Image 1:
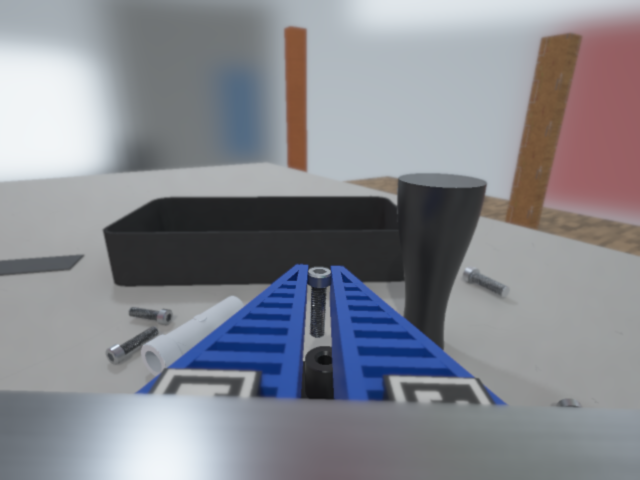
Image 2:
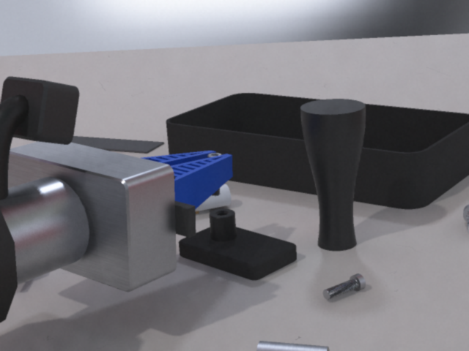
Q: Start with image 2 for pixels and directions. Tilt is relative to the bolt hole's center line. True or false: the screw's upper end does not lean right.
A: false
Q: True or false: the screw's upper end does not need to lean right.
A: true
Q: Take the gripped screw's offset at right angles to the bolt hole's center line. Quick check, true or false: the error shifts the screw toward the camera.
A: False
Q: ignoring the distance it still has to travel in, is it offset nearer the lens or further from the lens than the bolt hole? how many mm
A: further from the lens, 1 mm
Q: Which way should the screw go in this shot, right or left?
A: It should go right.
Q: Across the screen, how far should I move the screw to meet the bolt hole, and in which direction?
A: 3 mm to the right
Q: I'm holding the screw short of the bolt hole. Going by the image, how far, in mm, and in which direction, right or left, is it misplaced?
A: 3 mm, left
